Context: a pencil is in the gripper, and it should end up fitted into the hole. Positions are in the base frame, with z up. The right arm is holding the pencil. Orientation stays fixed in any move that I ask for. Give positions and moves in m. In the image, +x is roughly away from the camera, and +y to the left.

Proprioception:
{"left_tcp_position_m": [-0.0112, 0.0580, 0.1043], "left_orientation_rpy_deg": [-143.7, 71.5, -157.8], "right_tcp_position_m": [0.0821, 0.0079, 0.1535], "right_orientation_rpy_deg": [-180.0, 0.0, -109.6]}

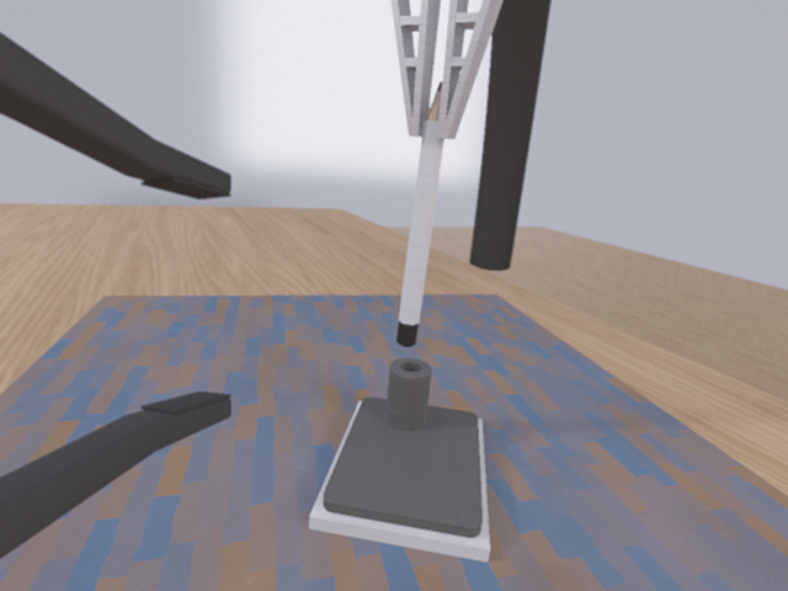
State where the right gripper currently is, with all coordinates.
[0.0821, 0.0079, 0.1535]
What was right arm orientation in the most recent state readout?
[-180.0, 0.0, -109.6]
